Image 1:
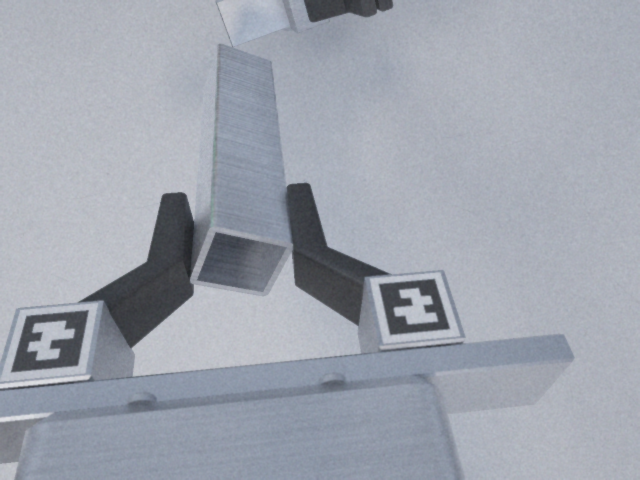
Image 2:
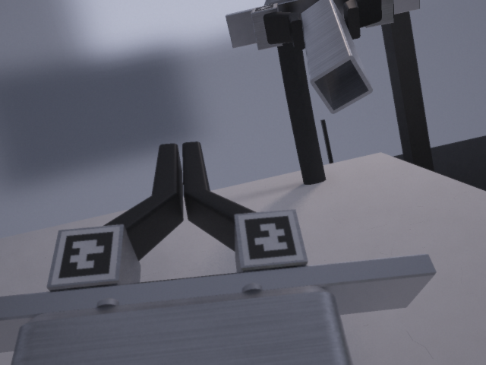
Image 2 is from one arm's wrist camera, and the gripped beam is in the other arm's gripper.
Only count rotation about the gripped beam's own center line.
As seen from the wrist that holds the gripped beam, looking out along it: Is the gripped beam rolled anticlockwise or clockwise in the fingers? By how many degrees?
Clockwise, 24°

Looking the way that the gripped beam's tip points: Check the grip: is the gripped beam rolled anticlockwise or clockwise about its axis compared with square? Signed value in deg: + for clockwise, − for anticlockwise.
24

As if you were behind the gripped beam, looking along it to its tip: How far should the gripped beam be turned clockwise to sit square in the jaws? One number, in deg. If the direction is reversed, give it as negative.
-24
